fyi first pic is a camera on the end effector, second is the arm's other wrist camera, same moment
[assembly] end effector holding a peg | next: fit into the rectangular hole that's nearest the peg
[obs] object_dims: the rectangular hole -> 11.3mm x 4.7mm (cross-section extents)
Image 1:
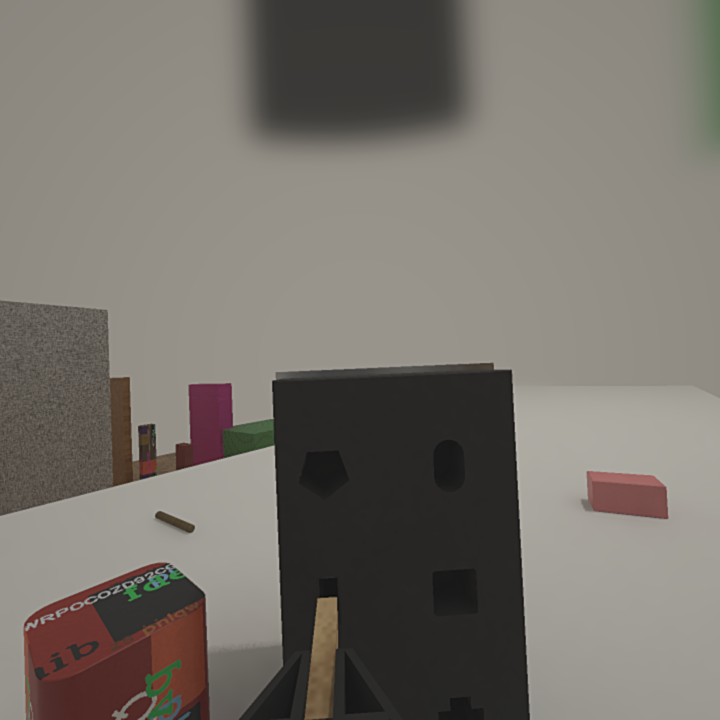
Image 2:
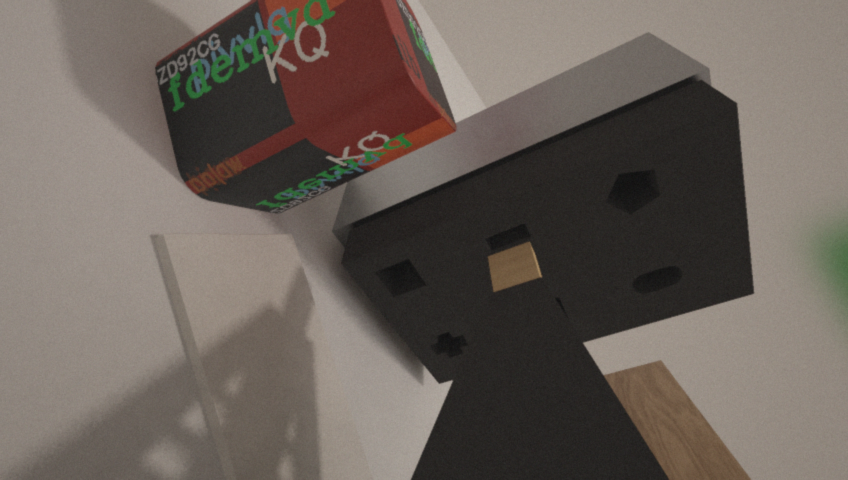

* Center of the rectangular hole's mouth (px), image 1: (328, 601)
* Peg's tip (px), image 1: (327, 621)
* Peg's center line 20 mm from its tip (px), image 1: (323, 700)
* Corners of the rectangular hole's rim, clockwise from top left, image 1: (318, 580), (337, 578), (339, 623), (320, 625)
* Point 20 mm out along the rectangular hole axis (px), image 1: (324, 668)
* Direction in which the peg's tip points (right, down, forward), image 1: [-0.05, 0.03, 1.00]
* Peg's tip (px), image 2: (511, 255)
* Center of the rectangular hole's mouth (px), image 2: (507, 238)
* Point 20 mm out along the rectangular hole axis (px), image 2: (519, 290)
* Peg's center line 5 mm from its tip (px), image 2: (514, 268)
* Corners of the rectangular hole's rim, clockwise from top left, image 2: (484, 239), (525, 224), (531, 237), (491, 252)
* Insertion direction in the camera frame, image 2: [0.02, -0.61, 0.80]
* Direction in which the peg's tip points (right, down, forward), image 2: [0.01, -0.60, 0.80]
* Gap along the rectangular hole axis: 7 mm
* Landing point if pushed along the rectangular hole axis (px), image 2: (507, 238)
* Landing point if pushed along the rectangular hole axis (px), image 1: (329, 602)
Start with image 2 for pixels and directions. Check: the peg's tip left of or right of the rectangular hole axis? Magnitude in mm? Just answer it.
0 mm
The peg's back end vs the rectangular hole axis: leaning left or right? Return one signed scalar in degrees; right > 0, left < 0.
0.6
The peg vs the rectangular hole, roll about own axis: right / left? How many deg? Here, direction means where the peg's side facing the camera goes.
Right, 0.9 degrees
